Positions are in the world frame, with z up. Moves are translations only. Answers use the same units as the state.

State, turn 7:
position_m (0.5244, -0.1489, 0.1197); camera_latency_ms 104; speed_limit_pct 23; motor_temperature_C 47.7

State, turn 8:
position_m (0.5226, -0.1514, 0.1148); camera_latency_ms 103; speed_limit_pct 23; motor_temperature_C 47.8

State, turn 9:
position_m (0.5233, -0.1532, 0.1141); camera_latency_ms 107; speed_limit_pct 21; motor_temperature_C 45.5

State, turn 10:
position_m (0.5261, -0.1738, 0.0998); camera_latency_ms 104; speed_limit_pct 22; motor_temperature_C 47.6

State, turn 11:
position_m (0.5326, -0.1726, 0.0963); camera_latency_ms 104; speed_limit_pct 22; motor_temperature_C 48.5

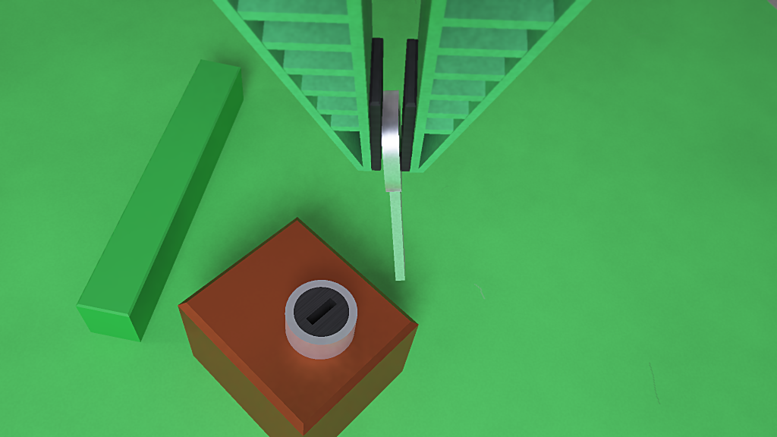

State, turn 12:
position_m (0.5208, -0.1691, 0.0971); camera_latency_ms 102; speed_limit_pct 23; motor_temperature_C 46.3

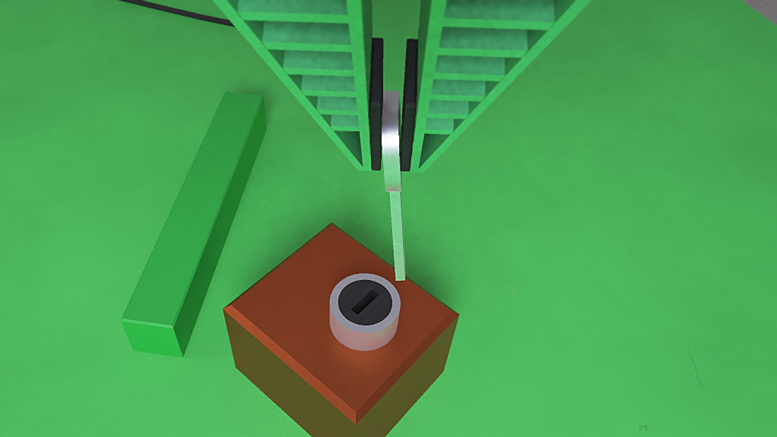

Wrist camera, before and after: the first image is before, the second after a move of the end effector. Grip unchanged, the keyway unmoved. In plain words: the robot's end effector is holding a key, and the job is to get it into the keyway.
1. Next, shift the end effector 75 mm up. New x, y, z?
(0.5208, -0.1691, 0.1721)
